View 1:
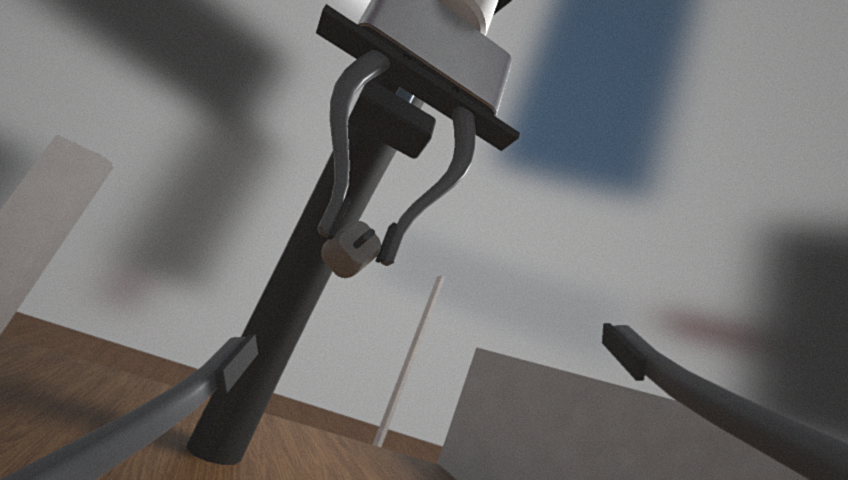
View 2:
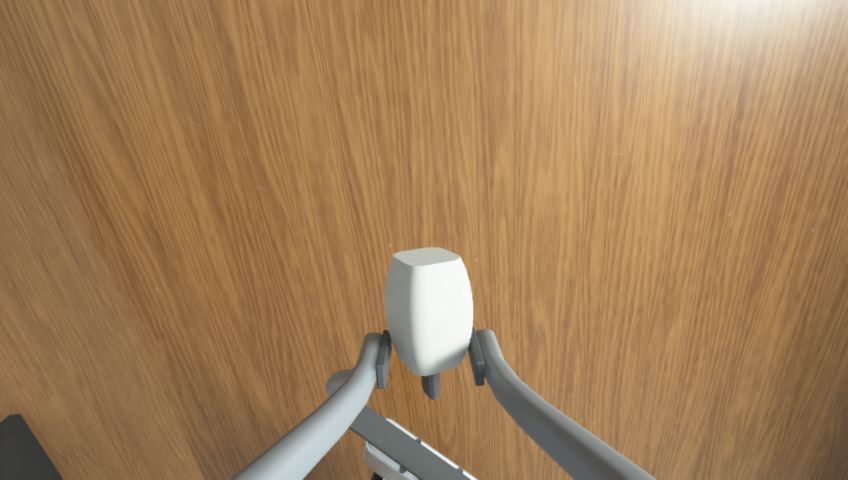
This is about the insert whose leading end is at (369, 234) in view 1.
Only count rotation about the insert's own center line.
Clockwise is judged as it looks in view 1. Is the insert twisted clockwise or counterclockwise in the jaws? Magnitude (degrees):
26° clockwise
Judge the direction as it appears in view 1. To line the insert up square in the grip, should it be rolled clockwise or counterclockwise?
counterclockwise
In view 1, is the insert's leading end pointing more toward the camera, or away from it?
toward
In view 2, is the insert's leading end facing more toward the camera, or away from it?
away
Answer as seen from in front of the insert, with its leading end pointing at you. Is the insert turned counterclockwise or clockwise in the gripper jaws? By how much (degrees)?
26° clockwise
